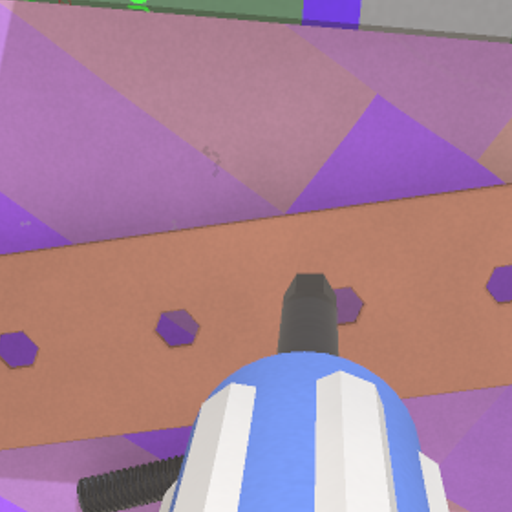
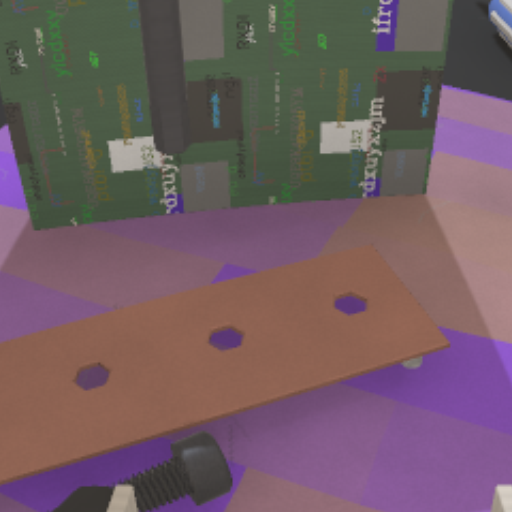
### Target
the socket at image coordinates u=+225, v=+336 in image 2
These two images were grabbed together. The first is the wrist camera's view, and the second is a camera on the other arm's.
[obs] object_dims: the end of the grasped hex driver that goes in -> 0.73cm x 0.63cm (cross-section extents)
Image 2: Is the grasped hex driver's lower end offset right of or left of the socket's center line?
Left
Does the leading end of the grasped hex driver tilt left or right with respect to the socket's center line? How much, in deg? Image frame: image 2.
1 degree right
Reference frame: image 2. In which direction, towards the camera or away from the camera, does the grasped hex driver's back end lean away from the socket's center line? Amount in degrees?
6 degrees away
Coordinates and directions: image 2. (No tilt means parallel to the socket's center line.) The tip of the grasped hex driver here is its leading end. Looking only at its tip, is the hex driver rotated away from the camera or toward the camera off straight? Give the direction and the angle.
Toward the camera, 6°
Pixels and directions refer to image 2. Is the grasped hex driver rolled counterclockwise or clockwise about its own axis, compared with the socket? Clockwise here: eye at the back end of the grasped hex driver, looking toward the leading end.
Clockwise
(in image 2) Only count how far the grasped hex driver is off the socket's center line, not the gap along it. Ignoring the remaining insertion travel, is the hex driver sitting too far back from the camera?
Yes.
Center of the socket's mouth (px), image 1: [341, 308]
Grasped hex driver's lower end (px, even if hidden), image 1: [310, 294]
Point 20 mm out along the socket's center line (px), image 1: [344, 357]
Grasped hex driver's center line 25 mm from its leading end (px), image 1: [307, 354]
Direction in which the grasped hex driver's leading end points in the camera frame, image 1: [0.02, -0.33, 0.94]
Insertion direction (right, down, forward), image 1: [0.01, -0.42, 0.91]
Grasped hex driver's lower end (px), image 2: [173, 148]
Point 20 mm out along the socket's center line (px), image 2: [220, 261]
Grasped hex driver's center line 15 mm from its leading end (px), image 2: [165, 76]
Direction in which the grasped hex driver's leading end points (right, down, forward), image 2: [0.01, 0.75, 0.66]
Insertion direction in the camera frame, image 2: [-0.03, 0.69, 0.72]
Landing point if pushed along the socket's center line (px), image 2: [188, 289]
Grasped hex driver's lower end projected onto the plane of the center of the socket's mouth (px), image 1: [309, 214]
